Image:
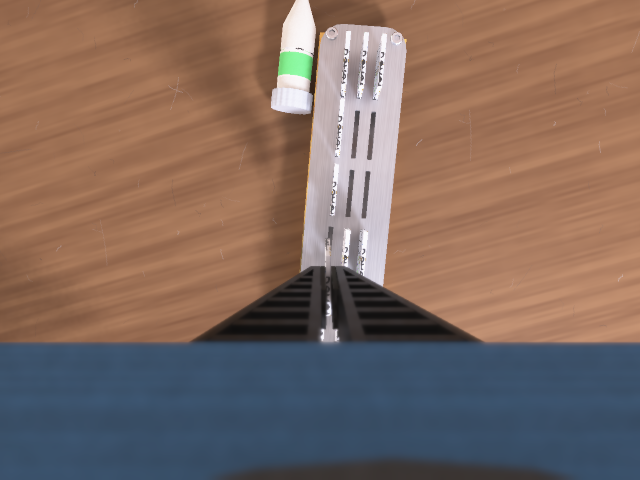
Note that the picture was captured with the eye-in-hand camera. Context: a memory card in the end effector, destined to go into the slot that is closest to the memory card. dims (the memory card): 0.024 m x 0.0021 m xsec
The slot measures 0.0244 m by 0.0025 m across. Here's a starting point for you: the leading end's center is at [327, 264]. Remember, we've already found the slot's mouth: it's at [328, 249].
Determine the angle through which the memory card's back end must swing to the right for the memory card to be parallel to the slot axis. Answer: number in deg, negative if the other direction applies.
-1

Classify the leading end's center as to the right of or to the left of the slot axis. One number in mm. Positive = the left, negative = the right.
1

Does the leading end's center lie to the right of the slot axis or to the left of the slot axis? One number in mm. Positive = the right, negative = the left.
-1

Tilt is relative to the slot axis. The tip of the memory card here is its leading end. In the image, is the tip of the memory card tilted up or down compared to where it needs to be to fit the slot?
up

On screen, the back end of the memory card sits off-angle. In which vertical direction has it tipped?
Down

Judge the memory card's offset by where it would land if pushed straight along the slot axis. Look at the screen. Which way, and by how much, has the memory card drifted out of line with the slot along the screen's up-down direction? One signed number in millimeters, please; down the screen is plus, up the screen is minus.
+4 mm

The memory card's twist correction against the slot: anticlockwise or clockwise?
The twist correction is clockwise.
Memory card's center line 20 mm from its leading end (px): [327, 276]
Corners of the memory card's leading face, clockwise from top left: [325, 238], [329, 238], [329, 288], [324, 288]
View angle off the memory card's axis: 15 deg
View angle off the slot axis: 5 deg

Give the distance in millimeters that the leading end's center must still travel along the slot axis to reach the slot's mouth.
Can't tell exactly when looking along the axis: roughly 6 to 27 mm. A side view would settle it.
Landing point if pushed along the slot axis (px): [327, 258]
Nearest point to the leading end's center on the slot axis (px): [328, 254]
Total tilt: 8 deg
